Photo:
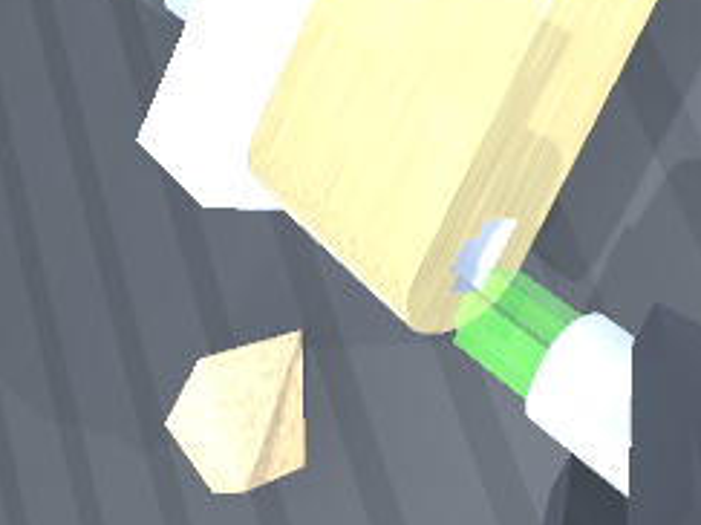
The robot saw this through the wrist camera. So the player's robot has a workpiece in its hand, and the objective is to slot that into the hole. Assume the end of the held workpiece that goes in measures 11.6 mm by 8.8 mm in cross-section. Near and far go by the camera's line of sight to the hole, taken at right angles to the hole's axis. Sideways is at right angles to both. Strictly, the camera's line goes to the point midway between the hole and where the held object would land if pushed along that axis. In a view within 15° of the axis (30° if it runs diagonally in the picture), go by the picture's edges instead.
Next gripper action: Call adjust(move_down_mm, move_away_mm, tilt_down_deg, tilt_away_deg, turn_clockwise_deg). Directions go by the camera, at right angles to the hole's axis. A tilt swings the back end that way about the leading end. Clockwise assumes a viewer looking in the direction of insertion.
adjust(-5.0, 1.1, 3, -1, -1)
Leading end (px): [483, 303]
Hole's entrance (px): [483, 256]
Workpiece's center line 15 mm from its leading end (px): [563, 364]
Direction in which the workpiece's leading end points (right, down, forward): [-0.73, -0.44, 0.52]
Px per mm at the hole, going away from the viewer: 3.6
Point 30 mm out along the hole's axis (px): [637, 384]
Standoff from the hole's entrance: 5.6 mm
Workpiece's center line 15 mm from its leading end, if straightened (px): [559, 368]
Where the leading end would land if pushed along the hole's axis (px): [457, 280]
